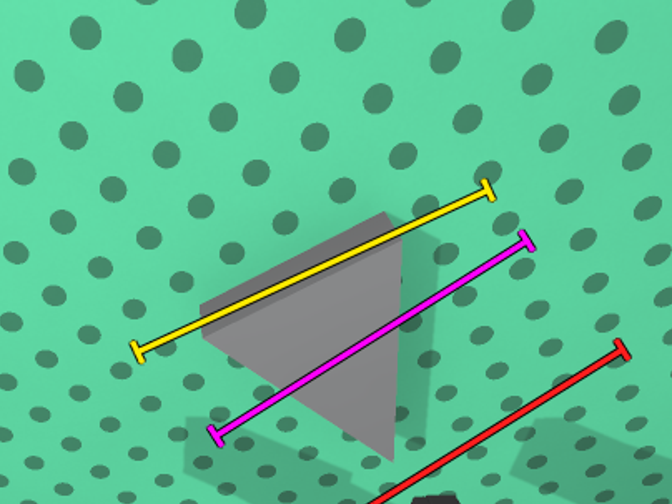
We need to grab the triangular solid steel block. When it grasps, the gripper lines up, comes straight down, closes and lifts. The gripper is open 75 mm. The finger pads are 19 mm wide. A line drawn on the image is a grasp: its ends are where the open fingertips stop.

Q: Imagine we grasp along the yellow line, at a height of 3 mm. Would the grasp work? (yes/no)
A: yes
